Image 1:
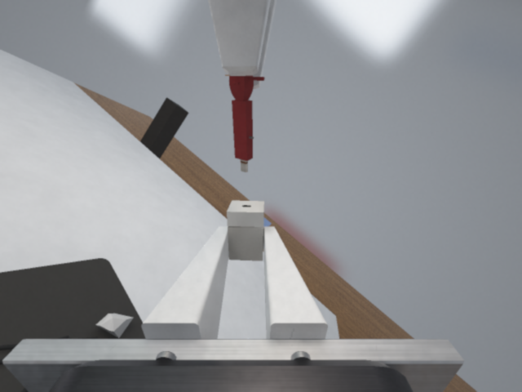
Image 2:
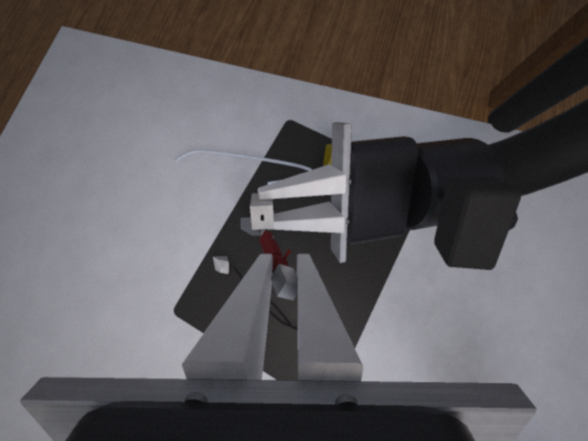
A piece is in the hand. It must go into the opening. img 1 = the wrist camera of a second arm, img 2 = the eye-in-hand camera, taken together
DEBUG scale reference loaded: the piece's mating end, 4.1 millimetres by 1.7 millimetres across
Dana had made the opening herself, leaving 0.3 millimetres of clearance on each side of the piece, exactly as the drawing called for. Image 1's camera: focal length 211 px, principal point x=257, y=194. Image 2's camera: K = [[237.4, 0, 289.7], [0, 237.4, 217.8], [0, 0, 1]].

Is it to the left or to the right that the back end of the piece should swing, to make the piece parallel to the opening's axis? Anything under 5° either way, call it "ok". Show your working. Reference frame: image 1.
Tip at x=244, y=171
30 mm back along its center line: x=242, y=107
If it were straight, that would be at x=243, y=107
The difference has a component of 1.1 px to the left
At about 2.24 px/mm, that's 1.1 / 2.24 = 0.5 mm
Its back end leans asin(0.5 / 30) = 1° that way, so its tip points to the right
Answer: ok
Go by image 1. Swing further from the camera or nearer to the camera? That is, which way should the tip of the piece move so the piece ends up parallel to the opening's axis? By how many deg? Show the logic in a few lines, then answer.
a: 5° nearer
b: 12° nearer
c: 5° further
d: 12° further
If it were straight, the piece would be seen about 78° from end-on
It's seen about 66° from end-on
Its back end leans 78 - 66 = 12° nearer to the camera, so its tip points further from the camera
Answer: b
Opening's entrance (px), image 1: x=246, y=206
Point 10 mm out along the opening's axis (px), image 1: x=246, y=188
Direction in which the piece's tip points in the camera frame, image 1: [0.00, 0.86, 0.51]
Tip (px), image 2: x=262, y=231
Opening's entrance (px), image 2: x=262, y=217
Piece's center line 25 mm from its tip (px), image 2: x=271, y=250
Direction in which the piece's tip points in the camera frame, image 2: [-0.30, -0.39, 0.87]
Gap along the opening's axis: 19.1 mm
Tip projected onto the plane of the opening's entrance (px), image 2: x=263, y=218
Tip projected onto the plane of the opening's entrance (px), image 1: x=244, y=206
